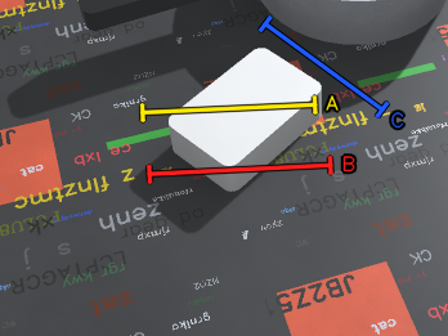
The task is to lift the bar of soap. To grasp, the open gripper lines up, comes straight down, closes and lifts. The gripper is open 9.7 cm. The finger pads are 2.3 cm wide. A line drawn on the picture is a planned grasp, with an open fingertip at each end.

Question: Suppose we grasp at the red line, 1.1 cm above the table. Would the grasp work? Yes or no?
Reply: No
